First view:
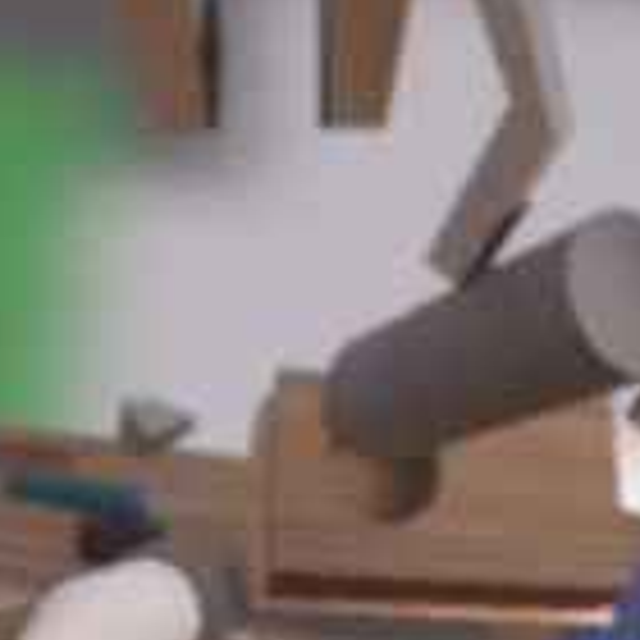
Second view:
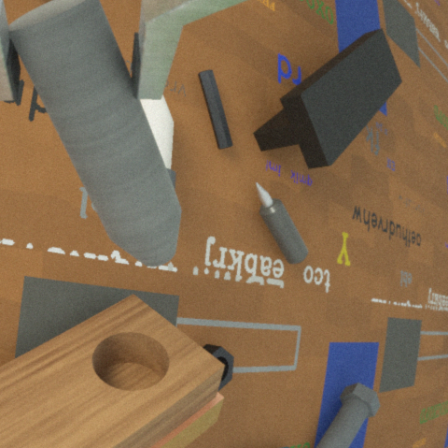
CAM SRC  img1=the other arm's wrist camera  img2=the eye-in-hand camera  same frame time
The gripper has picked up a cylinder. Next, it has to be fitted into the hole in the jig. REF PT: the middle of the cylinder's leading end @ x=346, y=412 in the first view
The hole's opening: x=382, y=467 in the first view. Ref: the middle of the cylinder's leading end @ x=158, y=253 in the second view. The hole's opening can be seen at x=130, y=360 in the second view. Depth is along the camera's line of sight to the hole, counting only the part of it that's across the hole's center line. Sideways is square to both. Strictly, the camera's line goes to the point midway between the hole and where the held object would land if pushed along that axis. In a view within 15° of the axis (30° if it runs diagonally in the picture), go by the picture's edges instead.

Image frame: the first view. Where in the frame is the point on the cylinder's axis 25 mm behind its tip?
x=415, y=384
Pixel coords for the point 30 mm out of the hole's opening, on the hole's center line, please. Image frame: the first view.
x=413, y=407
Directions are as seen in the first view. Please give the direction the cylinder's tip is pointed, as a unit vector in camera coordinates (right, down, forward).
[-0.45, 0.17, 0.88]
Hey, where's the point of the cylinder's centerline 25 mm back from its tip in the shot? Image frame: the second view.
x=132, y=192
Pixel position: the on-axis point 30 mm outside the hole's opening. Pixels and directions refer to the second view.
x=135, y=296
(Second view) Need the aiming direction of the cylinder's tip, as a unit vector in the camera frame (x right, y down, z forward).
[0.37, 0.74, 0.56]
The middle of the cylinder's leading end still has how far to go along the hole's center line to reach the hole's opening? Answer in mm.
36.5 mm
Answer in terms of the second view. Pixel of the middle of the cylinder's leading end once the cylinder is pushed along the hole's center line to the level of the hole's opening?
x=150, y=332
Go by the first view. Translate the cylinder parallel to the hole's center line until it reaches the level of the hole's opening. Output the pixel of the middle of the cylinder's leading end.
x=317, y=486
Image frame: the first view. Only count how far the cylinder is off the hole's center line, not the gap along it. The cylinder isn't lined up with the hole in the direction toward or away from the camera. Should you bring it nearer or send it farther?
Farther
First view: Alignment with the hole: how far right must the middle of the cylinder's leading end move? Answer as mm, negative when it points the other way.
11.3
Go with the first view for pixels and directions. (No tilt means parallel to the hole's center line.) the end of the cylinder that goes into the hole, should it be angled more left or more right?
right
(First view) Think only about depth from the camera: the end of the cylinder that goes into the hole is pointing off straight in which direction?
Away from the camera
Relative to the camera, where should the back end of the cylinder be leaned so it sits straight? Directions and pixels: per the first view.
Away from the camera
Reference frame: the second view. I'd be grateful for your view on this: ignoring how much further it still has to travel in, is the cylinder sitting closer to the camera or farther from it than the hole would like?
farther
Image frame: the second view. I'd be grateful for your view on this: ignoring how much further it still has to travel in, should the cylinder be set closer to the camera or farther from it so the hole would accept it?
closer
